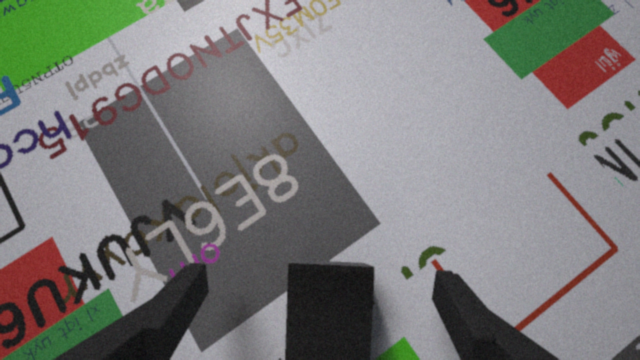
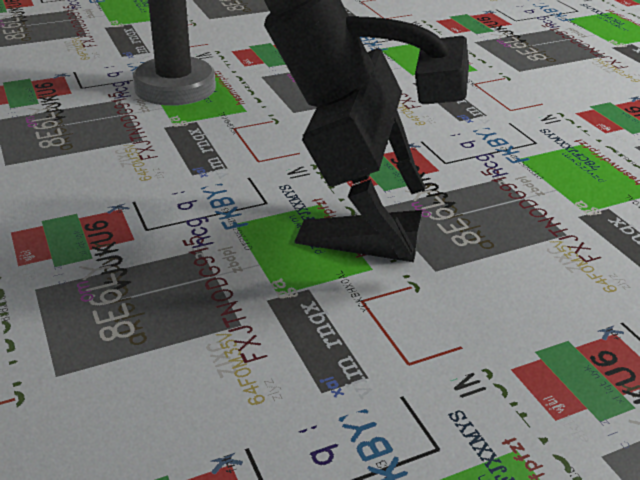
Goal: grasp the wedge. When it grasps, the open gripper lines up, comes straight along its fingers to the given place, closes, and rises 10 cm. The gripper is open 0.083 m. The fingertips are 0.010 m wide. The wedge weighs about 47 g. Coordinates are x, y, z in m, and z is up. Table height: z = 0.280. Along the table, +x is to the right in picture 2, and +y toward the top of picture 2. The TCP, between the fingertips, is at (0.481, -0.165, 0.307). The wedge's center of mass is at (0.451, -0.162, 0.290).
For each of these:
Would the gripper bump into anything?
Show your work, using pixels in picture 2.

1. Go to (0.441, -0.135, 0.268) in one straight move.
Path of the gripper's tip: (412, 220) to (358, 235)
Height above the table: 0.027 m to -0.012 m
After 0.040 m, a finger hits the table at (379, 205).
Answer: Yes.
